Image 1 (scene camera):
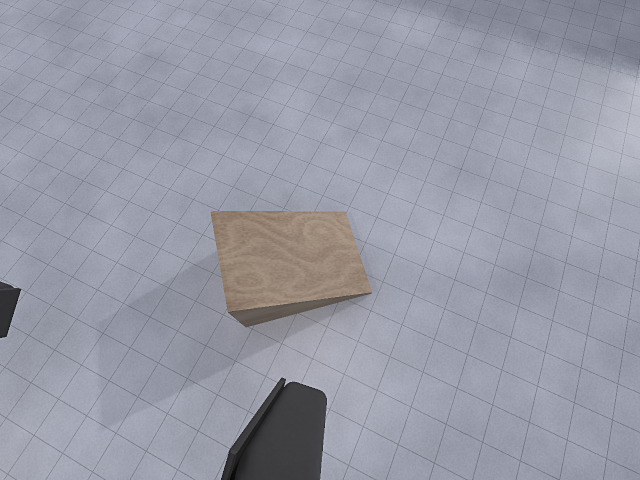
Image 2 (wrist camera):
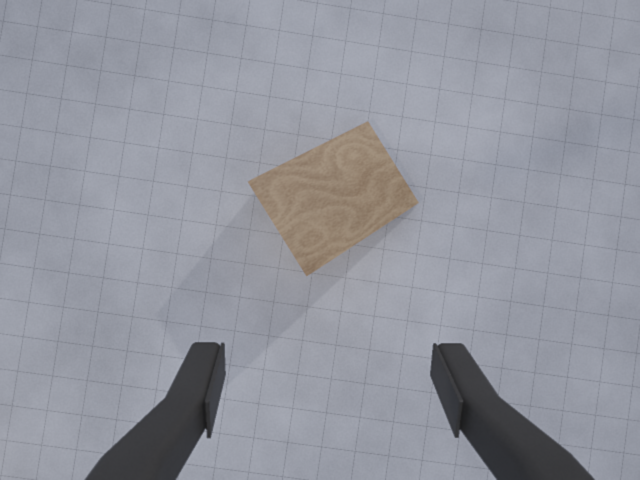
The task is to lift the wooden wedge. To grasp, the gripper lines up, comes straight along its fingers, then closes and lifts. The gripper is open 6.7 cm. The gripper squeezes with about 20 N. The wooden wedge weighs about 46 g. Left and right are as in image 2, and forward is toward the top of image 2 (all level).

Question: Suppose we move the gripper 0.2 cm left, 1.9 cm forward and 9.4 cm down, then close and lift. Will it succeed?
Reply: No.
